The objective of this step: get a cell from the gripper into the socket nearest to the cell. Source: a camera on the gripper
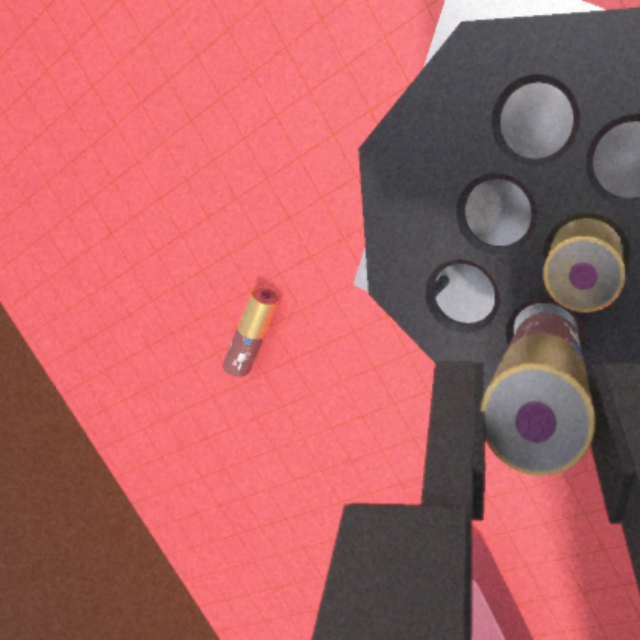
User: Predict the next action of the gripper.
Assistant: Swing the cell's back end 13° further from the camera, pivoting on its leading end. Shift the cell 1 mm to the left and 1 mm nearer to the camera. Then push it straight in.
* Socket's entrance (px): [545, 336]
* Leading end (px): [546, 344]
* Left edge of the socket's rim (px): [512, 327]
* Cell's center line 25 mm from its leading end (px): [544, 362]
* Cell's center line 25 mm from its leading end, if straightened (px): [536, 381]
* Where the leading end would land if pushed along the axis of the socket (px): [547, 340]
